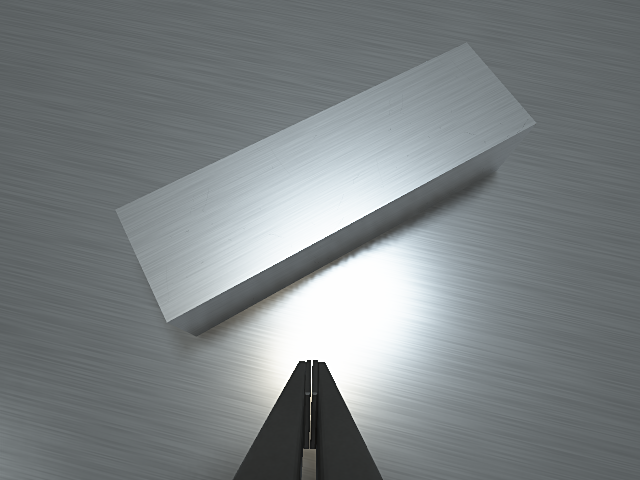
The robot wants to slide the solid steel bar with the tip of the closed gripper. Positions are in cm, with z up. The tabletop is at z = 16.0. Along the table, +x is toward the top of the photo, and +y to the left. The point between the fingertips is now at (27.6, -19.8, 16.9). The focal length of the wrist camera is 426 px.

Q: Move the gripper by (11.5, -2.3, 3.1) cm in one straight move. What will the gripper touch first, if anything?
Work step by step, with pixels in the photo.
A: Path of the gripper's tip: (311, 383) to (383, 20)
Height above the table: 0.9 cm to 4.0 cm
After 3.6 cm, a finger hits the solid steel bar at (322, 246).
Answer: The solid steel bar

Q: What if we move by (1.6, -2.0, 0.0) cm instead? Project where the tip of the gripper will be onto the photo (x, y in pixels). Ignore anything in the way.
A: (372, 330)

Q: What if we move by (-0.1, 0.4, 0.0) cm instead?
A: (300, 386)
